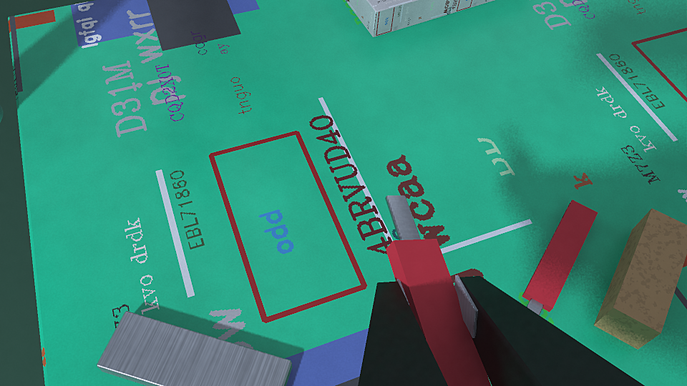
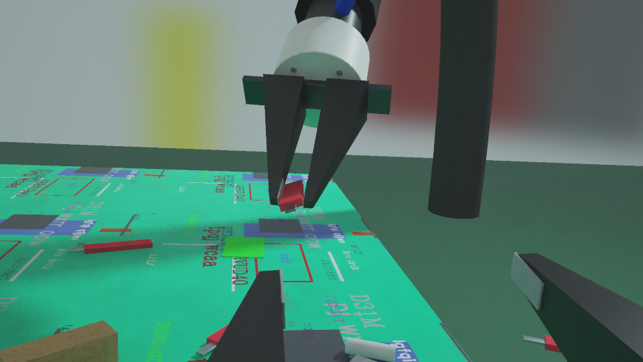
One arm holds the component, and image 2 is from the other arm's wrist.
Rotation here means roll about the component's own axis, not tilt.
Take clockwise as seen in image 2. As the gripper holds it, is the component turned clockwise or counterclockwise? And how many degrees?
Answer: counterclockwise, 19.9°
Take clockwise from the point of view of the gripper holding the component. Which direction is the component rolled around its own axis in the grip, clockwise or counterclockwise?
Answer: clockwise
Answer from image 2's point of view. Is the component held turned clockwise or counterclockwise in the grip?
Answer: counterclockwise
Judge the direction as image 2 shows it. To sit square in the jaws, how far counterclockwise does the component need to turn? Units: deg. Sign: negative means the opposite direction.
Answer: -19.9
